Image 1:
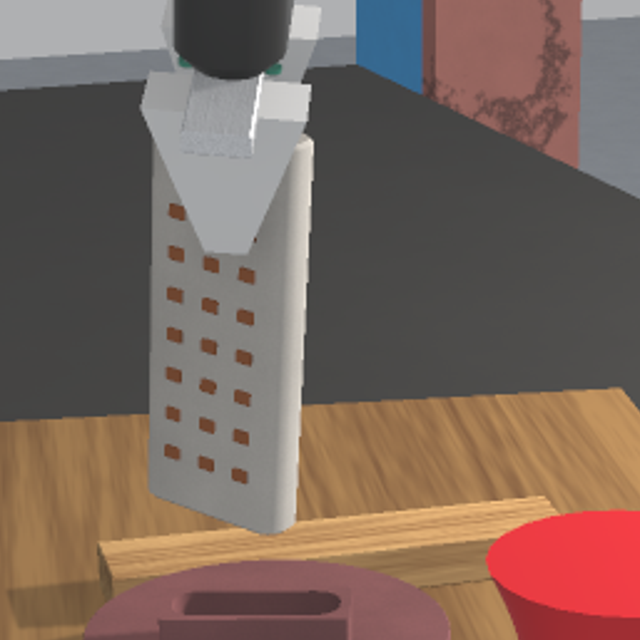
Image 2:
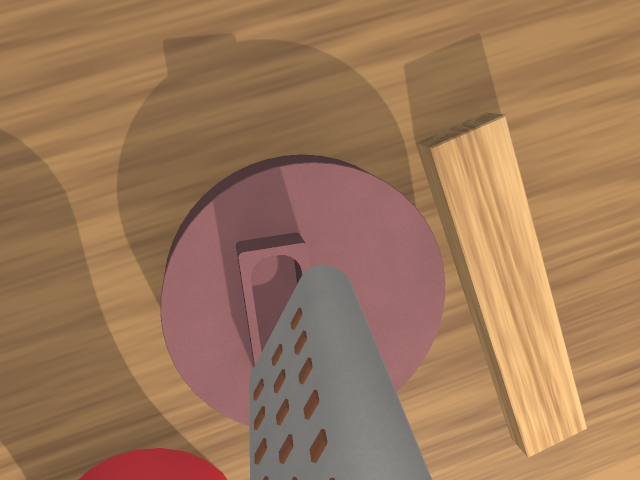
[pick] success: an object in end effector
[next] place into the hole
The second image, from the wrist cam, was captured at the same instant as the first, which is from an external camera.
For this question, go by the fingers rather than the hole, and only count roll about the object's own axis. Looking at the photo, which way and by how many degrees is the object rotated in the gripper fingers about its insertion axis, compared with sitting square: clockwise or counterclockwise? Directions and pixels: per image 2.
clockwise, 31°
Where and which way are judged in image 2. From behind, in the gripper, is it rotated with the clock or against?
with
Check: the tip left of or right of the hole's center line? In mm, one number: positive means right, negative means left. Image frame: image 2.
3.6
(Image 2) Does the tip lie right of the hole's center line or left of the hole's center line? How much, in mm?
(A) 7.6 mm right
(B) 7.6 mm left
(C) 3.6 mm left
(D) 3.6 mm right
D
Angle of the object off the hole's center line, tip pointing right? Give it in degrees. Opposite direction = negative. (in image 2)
6
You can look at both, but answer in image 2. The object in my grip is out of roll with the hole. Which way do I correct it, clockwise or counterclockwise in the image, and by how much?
Counterclockwise, by 32°.
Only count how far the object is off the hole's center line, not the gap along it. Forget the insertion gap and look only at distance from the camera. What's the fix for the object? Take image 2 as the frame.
Move it away from the camera.
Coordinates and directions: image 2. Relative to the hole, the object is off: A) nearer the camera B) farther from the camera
A
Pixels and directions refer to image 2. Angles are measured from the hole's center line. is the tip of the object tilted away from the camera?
no
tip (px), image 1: [221, 507]
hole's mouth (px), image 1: [256, 603]
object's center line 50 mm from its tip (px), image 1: [226, 348]
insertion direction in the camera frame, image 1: [-0.02, 0.91, 0.41]
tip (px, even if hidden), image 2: [298, 332]
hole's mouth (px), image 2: [282, 322]
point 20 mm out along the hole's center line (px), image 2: [291, 347]
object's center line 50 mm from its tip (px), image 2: [318, 449]
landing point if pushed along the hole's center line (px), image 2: [284, 297]
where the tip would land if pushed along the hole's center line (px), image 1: [225, 600]
